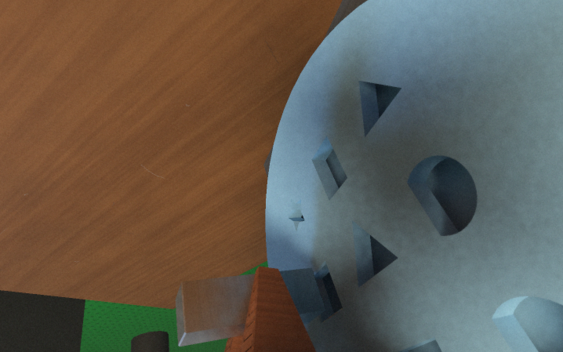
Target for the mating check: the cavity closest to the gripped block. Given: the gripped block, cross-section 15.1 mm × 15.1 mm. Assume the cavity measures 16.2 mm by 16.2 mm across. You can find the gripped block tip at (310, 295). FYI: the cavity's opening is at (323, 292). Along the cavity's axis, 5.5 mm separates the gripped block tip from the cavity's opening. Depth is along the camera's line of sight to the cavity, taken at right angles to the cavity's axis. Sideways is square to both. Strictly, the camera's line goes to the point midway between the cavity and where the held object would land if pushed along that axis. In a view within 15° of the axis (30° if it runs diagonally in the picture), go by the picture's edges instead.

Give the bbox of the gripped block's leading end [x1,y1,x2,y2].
[297, 269, 325, 321]

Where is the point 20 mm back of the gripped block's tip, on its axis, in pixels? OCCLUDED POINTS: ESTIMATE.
(261, 302)

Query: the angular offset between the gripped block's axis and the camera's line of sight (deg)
61

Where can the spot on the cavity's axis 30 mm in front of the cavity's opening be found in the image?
(249, 303)

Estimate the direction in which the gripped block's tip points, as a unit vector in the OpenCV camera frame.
[0.93, 0.03, 0.37]

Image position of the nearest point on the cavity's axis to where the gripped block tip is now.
(310, 294)

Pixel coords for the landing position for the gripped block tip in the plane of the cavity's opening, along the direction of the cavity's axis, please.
(323, 293)

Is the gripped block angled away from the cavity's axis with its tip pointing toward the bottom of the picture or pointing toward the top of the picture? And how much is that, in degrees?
0 deg

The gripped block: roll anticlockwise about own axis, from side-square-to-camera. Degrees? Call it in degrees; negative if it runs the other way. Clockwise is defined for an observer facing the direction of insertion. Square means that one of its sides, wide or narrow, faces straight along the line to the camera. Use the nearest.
+16

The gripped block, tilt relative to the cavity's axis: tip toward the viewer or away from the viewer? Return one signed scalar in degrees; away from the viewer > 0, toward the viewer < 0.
0
